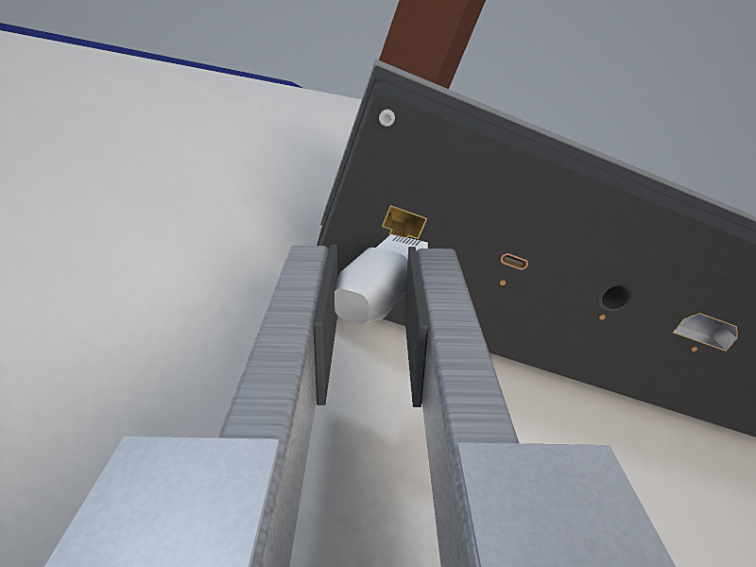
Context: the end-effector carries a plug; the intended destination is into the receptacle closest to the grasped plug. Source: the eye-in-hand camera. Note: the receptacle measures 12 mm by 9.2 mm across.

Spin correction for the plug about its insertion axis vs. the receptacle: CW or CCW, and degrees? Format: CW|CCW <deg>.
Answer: CW 19.1
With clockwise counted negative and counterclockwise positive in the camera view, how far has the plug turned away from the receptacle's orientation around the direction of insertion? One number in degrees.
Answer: +19.1°
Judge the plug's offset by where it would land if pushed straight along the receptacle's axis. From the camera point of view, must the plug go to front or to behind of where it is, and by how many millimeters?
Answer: To front, 1.6 mm
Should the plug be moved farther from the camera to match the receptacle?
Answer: No
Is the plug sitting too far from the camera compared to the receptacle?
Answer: Yes
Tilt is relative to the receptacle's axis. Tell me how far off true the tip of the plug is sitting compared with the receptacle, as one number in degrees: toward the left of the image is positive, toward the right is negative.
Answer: -26.1°
